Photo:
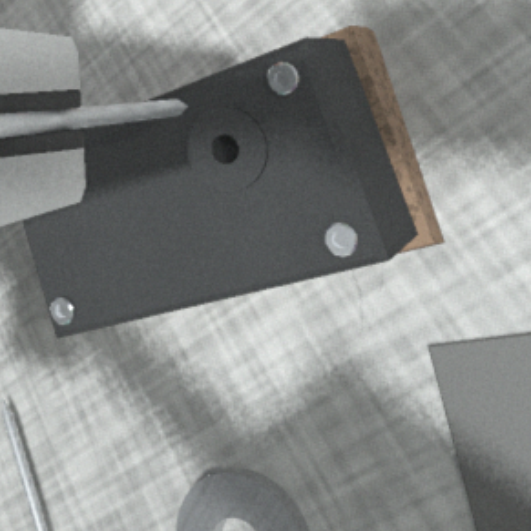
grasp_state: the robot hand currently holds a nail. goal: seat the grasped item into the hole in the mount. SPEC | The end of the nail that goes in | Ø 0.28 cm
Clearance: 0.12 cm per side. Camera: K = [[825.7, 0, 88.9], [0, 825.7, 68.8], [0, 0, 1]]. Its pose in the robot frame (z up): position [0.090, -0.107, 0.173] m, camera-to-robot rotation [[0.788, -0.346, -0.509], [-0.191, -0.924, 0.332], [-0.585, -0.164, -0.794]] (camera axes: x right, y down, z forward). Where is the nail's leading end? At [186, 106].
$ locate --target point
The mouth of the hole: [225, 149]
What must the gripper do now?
Move the nail 8 mm down in the image and 1 mm toward the camera. Then slide it straight in.

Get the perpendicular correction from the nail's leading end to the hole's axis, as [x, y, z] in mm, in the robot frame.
[0.1, -8.4, -1.6]

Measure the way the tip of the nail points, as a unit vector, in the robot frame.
[-0.01, 0.18, -0.98]

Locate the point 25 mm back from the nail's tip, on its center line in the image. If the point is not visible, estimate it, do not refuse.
[111, 114]

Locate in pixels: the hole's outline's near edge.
[238, 147]

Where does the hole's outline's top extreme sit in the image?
[222, 134]

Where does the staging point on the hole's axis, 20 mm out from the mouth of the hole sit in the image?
[174, 161]

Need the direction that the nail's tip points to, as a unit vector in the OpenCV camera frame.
[0.53, -0.01, 0.85]

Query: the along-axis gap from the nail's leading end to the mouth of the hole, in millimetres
9

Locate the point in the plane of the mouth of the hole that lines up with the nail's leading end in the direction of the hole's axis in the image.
[209, 104]
